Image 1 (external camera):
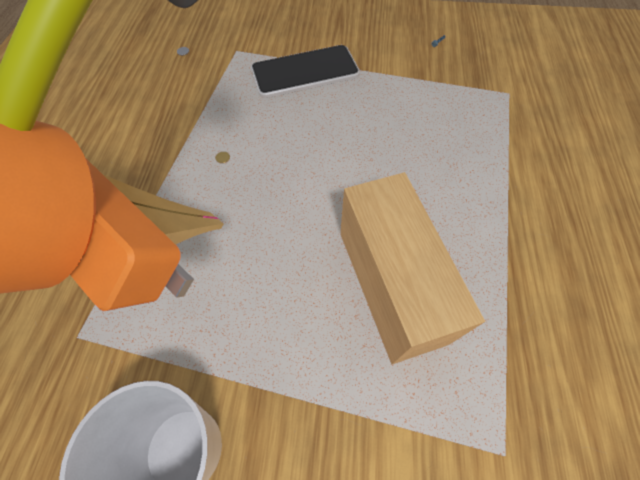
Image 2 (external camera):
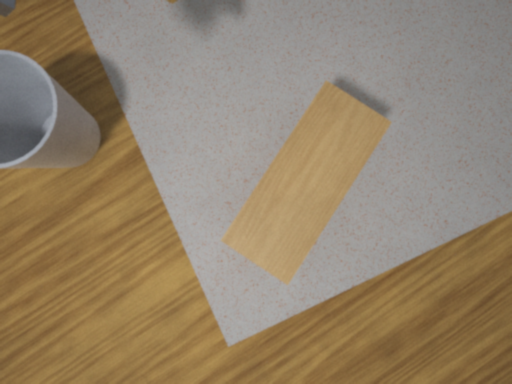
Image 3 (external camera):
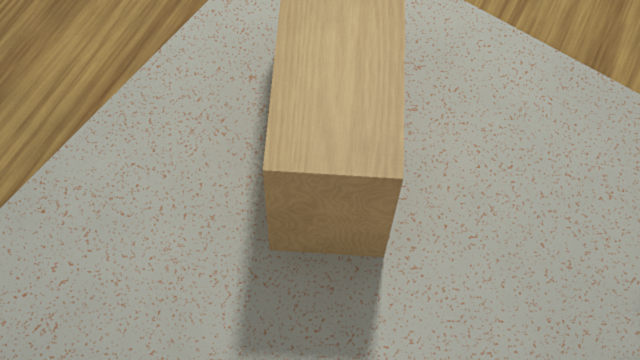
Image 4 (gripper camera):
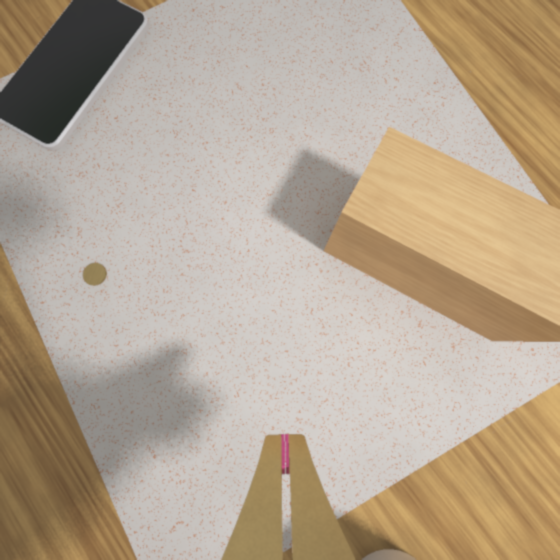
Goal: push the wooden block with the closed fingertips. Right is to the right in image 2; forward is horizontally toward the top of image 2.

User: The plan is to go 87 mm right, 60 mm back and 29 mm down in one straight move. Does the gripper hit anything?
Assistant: No.
